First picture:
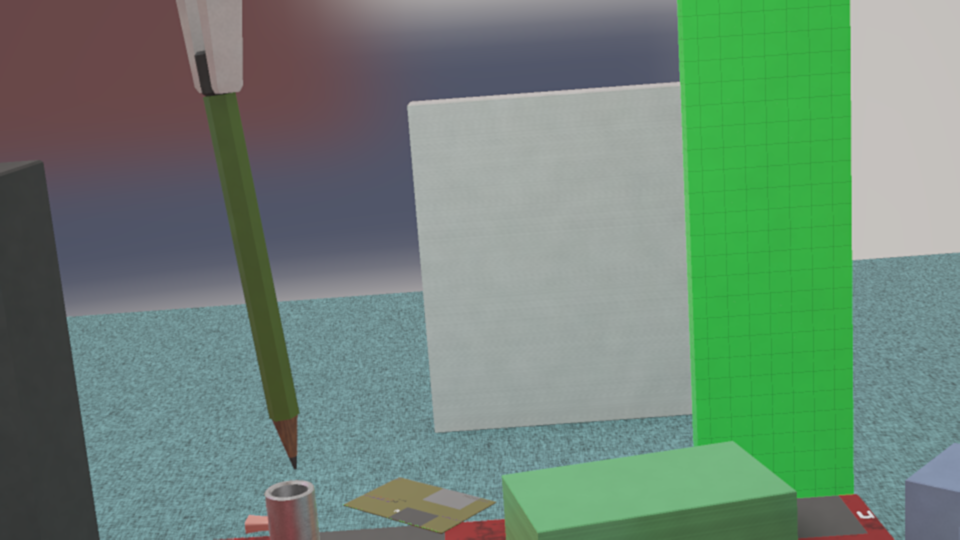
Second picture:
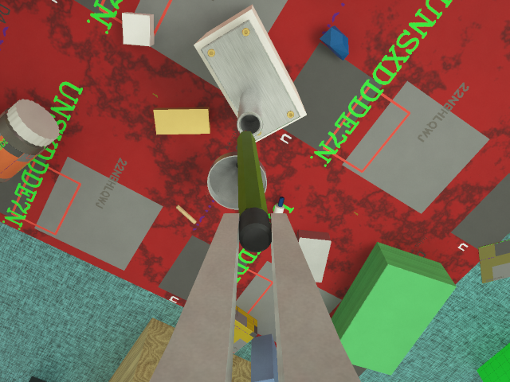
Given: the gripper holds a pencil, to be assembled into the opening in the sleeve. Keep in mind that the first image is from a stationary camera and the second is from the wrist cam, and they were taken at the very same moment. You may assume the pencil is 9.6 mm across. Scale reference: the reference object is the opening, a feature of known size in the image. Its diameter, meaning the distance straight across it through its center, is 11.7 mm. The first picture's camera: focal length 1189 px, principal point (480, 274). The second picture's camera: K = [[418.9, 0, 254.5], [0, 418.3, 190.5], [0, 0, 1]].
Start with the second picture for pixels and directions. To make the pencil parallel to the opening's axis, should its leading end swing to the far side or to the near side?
near side

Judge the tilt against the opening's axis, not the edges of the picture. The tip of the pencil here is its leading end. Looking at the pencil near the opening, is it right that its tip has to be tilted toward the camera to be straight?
Yes

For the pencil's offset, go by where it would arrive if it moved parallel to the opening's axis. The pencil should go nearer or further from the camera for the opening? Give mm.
Nearer, 1.8 mm.

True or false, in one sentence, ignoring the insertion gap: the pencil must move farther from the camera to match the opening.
False, it must not move farther from the camera.

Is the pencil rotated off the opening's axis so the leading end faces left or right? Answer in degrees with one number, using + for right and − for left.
-2

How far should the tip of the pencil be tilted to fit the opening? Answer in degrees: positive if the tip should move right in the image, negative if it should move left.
+2°
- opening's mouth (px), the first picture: (289, 489)
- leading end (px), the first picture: (295, 468)
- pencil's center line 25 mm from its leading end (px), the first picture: (279, 393)
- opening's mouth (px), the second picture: (250, 124)
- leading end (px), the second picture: (245, 131)
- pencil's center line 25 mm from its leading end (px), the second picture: (246, 142)
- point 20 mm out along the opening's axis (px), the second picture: (249, 135)
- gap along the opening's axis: 7.1 mm
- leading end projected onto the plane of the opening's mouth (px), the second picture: (245, 127)
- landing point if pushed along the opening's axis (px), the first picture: (297, 490)

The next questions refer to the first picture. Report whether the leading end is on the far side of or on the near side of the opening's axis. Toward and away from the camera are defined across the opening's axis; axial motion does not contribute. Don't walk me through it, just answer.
near side

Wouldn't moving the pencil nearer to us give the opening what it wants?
No
